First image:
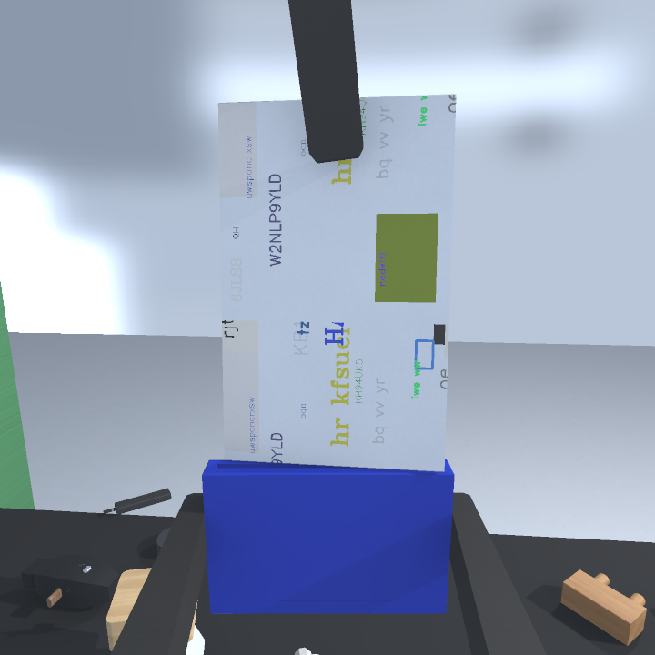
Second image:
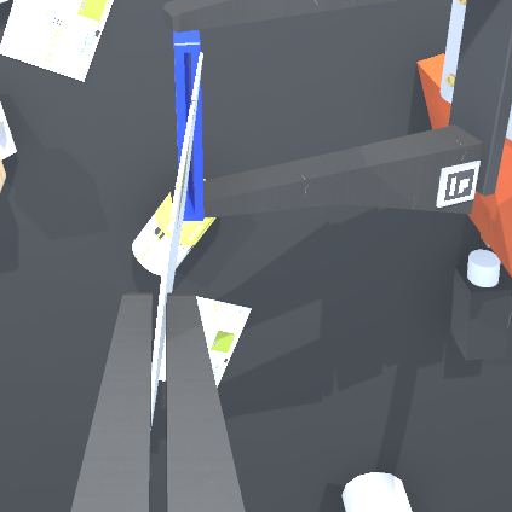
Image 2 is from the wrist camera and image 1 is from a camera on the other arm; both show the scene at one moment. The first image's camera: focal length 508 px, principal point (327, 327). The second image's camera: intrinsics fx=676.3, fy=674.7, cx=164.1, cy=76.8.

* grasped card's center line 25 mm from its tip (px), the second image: (184, 182)
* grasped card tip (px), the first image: (331, 465)
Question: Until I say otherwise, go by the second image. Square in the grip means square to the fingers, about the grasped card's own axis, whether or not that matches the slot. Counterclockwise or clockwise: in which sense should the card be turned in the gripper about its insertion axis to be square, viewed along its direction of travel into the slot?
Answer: Counterclockwise
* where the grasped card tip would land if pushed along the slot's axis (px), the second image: (191, 135)
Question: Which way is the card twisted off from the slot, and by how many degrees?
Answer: Clockwise, 7°
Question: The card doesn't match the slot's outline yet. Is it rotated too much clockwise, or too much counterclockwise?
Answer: It's rotated too much clockwise.
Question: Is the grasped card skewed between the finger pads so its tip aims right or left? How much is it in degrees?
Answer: 7° right
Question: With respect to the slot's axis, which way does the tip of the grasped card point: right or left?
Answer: right
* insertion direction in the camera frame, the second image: [0.00, -0.41, 0.91]
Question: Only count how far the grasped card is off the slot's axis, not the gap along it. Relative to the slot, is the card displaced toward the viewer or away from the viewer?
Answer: Toward the viewer
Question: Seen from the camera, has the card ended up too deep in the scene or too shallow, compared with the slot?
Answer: Too shallow
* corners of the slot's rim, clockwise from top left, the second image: (183, 53), (191, 53), (195, 214), (188, 214)
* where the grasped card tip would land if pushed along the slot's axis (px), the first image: (331, 467)
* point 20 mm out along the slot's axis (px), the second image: (192, 174)
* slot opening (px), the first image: (328, 466)
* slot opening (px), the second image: (189, 138)
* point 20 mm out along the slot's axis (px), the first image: (328, 388)
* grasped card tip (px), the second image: (191, 136)
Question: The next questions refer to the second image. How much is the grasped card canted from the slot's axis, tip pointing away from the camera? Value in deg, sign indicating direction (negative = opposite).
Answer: 1
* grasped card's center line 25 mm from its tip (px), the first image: (332, 364)
